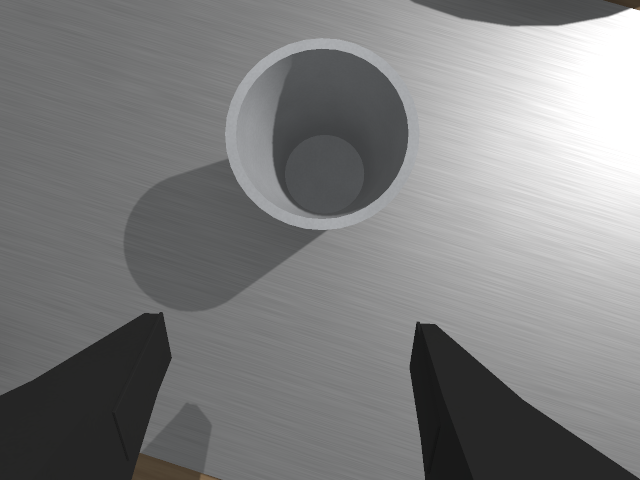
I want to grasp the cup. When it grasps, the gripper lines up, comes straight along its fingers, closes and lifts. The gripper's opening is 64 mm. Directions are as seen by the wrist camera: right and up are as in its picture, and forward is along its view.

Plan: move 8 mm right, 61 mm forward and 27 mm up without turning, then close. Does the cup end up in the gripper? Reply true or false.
false

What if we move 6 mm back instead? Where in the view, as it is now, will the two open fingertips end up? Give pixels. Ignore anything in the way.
[160, 340] and [417, 350]

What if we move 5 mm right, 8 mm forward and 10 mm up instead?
[195, 293] and [426, 301]

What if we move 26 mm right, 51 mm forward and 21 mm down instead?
[281, 367] and [457, 374]

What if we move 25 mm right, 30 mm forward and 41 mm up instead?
[275, 189] and [474, 195]
